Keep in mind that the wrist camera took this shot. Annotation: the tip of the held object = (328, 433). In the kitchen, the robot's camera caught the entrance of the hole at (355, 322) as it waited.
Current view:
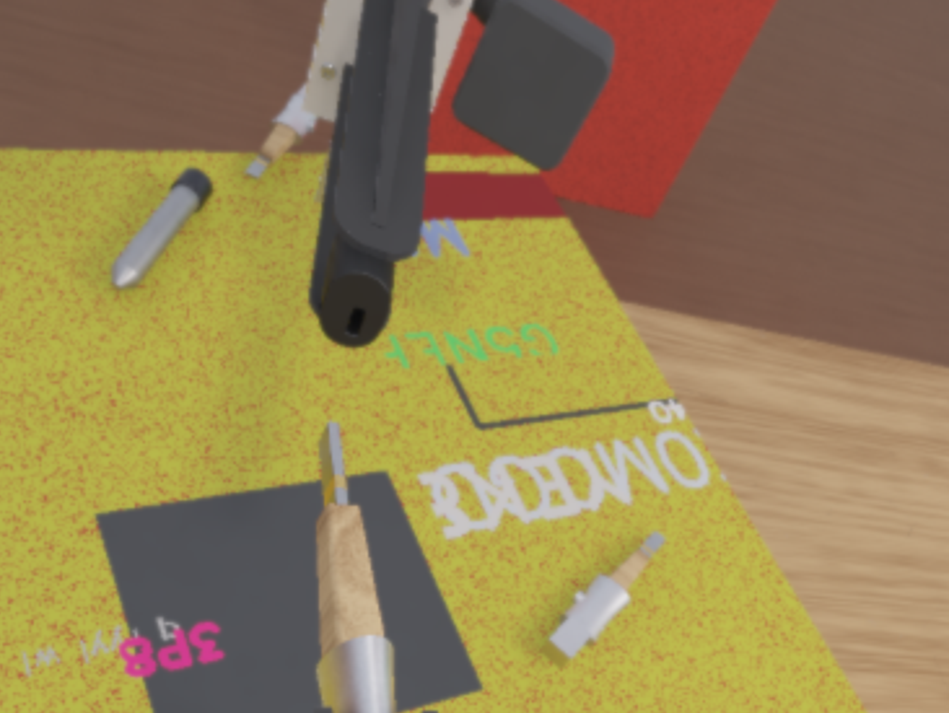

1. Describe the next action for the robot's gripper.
Tilt the held object's rear end 11° left and 11° towards the camera, pivoting on its leading end. Move the held object 2.8 mm right and 22.3 mm away from the camera. Then guide it straight in.
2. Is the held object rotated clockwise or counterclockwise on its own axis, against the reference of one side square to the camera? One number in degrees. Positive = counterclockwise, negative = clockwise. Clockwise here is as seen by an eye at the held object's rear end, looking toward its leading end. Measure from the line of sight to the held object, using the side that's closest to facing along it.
-20
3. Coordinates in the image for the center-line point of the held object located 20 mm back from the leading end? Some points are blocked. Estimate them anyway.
(340, 539)
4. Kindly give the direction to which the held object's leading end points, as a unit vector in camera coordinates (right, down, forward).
[-0.15, -0.89, 0.43]
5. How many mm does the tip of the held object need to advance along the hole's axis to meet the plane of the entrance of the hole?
61.3 mm
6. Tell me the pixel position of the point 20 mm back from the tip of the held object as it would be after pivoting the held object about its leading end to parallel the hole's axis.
(317, 524)
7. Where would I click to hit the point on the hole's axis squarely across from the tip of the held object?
(334, 527)
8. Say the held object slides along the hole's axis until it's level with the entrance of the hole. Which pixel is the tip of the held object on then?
(352, 227)
